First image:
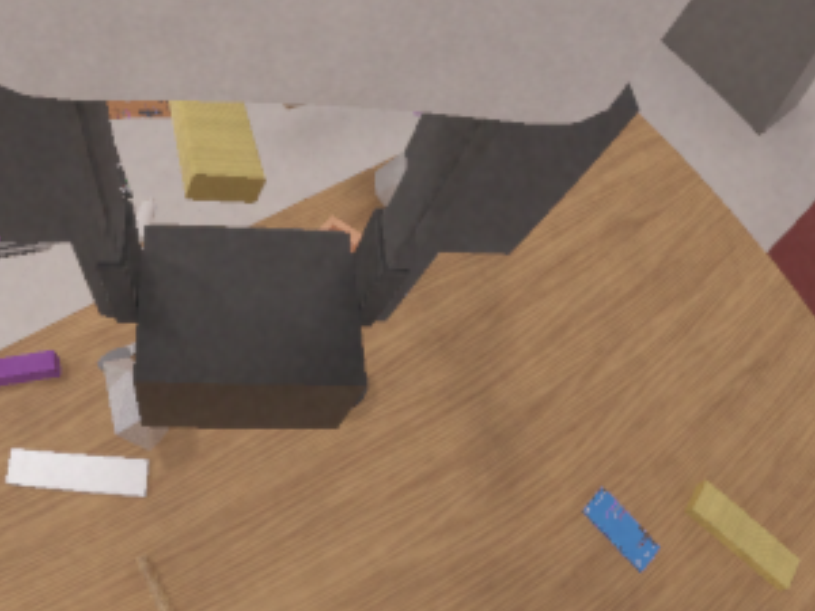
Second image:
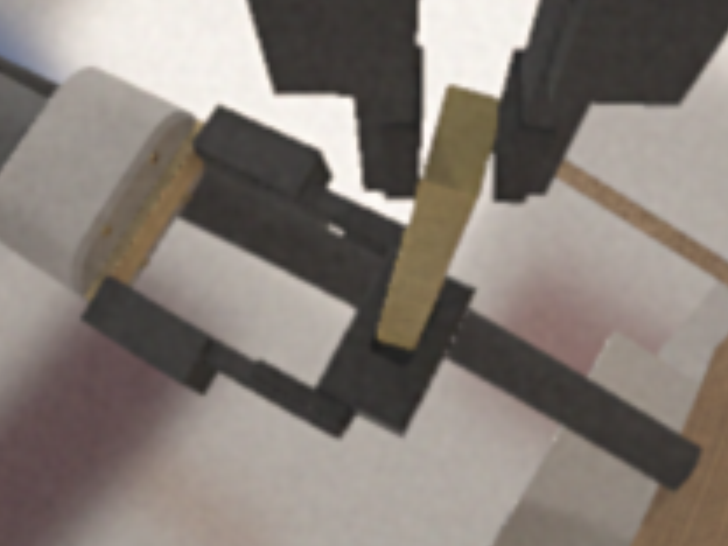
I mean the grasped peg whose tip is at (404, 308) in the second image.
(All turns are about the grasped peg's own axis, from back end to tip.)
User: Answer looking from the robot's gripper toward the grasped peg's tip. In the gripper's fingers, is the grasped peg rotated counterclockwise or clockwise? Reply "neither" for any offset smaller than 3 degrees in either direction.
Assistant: clockwise
